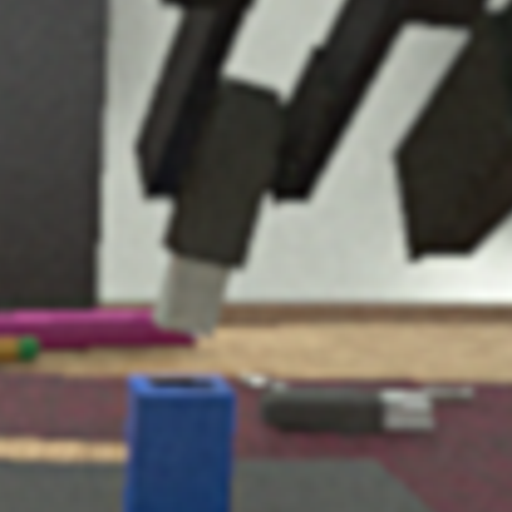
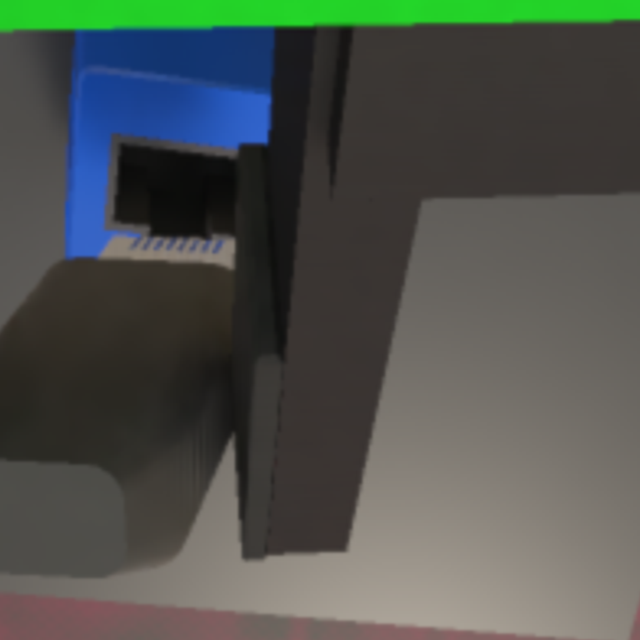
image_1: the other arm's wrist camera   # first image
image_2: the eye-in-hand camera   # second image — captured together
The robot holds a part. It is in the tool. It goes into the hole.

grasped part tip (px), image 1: (182, 328)
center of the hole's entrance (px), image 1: (181, 383)
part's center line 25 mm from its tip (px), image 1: (215, 212)
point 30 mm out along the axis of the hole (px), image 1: (188, 237)
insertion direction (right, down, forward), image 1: [-0.04, 0.97, 0.26]
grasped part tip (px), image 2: (183, 276)
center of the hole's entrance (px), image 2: (185, 191)
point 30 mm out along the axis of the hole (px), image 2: (198, 334)
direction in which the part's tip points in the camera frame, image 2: [0.08, -0.54, 0.84]
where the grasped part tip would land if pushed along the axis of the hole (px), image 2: (179, 227)
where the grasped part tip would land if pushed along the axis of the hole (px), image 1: (180, 380)

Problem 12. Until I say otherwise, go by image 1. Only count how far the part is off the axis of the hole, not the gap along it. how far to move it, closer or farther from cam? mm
closer, 3.3 mm

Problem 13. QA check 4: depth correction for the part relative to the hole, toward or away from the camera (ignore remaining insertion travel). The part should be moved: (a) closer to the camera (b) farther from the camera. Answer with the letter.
a

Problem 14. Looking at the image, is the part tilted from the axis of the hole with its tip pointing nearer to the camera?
no

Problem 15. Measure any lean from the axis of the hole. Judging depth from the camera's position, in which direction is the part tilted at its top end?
Toward the camera's position

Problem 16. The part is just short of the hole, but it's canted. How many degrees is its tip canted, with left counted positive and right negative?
+13°

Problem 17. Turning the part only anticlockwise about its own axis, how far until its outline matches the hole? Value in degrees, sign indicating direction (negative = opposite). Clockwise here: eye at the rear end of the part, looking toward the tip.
-9

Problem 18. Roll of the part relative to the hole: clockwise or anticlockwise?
anticlockwise
